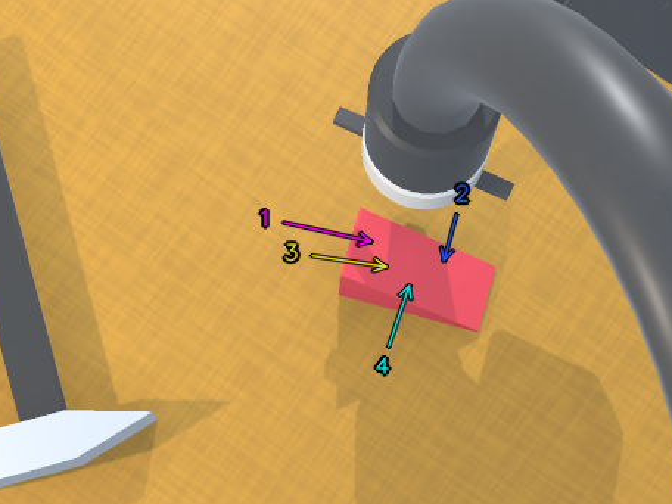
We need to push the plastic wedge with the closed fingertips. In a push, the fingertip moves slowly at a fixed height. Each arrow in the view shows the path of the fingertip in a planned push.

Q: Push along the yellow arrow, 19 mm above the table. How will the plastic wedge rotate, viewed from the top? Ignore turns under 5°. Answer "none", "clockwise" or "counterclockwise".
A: none
